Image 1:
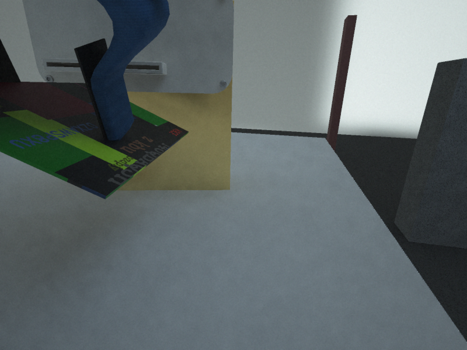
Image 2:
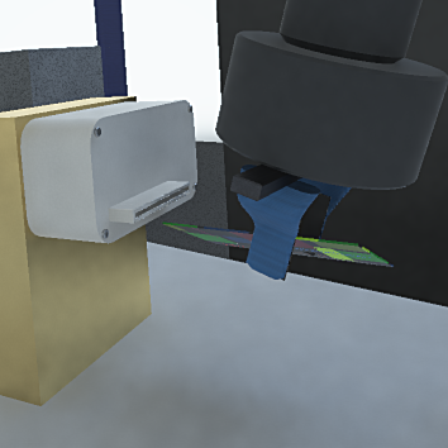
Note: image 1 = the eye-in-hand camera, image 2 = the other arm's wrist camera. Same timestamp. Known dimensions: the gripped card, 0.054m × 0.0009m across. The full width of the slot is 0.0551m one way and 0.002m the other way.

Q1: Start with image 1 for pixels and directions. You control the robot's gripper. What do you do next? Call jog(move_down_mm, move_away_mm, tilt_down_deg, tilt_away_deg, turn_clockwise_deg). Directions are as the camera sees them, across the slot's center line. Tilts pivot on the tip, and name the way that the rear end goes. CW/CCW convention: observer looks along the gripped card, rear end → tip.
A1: jog(-21.4, 16.9, 1, -7, -26)
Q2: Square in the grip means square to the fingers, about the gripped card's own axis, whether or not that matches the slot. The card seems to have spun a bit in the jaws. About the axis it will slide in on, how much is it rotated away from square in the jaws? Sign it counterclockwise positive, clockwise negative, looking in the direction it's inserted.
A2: -25.5°
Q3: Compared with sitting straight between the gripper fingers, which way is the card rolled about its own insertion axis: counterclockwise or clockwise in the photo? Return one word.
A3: clockwise
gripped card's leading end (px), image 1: (141, 108)
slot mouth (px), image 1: (103, 66)
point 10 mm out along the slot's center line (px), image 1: (94, 64)
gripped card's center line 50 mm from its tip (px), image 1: (85, 120)
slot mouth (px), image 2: (164, 200)
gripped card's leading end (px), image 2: (191, 233)
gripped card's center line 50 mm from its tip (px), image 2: (290, 245)
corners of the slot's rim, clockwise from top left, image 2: (136, 213), (188, 186), (188, 190), (136, 217)
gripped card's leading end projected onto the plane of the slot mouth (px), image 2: (183, 233)
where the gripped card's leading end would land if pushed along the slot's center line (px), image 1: (143, 108)
